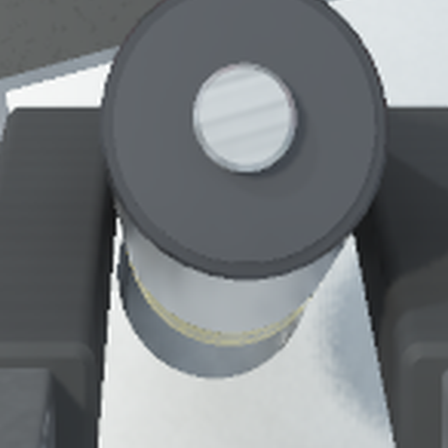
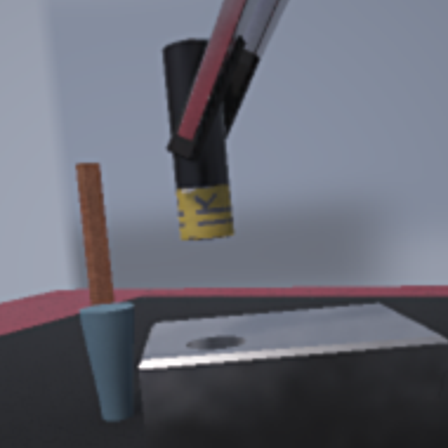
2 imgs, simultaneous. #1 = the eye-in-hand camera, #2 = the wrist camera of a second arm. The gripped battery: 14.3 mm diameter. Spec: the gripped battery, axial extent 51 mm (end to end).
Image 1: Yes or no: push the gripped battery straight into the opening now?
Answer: Yes. It's lined up and straight, so guide it straight in.
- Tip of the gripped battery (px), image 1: [227, 234]
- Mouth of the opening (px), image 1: [213, 270]
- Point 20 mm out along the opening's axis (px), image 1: [217, 245]
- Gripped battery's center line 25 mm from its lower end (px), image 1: [234, 188]
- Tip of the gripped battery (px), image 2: [207, 238]
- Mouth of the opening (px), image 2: [216, 342]
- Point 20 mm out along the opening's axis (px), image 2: [209, 268]
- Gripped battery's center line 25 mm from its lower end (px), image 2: [198, 143]
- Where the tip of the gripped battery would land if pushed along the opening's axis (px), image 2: [217, 342]
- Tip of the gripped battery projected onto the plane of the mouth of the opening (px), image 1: [221, 271]
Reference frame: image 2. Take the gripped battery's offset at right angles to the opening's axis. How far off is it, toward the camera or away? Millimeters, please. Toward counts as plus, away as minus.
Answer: -0.6 mm
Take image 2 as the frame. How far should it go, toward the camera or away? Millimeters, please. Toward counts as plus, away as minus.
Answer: +0.6 mm
